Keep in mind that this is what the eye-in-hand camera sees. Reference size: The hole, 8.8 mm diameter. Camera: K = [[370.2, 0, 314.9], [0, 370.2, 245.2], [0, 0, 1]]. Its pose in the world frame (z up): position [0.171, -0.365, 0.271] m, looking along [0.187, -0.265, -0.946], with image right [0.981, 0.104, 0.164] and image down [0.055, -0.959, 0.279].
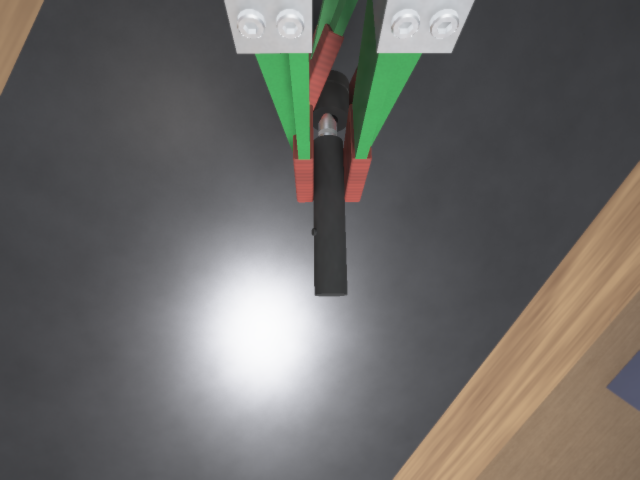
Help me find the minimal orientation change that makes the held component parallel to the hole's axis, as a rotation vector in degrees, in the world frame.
[-7, -2, -4]
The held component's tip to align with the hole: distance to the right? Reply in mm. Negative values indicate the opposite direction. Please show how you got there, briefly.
Leading end at (327, 115), hole at (329, 120)
Gap along the axis ≈ 5.8 mm
Pushed straight in, it lands at (327, 105)
Its miss has a component of 2.1 px to the left
Scale that way ≈ 2.07 px/mm
Offset = 2.1 / 2.07 = 1.0 mm
Answer: 1.0
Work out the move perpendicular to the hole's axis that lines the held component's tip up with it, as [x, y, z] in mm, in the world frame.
[3.0, -5.8, -7.4]
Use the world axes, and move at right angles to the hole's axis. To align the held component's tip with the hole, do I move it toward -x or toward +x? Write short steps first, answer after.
Move to the right ≈ 1.0 mm, along [0.98, 0.08, 0.20]
Move further from the camera ≈ 9.8 mm, along [0.20, -0.60, -0.78]
x: 1.0 × 0.98 + 9.8 × 0.2 = 2.9 mm
Answer: +x
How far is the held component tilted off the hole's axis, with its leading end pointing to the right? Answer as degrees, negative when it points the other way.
-3
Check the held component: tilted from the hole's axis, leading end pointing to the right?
no
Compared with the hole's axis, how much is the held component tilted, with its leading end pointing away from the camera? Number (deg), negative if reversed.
-8
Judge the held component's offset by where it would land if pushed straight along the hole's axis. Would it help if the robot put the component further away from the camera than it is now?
Yes
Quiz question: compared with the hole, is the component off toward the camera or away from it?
Toward it
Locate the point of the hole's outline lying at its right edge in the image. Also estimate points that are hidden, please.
(338, 120)
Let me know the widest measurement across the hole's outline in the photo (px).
18 px
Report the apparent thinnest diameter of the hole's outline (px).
12 px
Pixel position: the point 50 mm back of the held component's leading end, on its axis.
(329, 218)
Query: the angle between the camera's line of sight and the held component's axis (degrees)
57°
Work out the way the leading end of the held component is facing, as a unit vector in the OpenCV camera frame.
[-0.01, -0.97, 0.23]
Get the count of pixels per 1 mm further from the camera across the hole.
1.4
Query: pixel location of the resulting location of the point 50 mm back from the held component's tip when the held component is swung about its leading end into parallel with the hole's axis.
(324, 212)
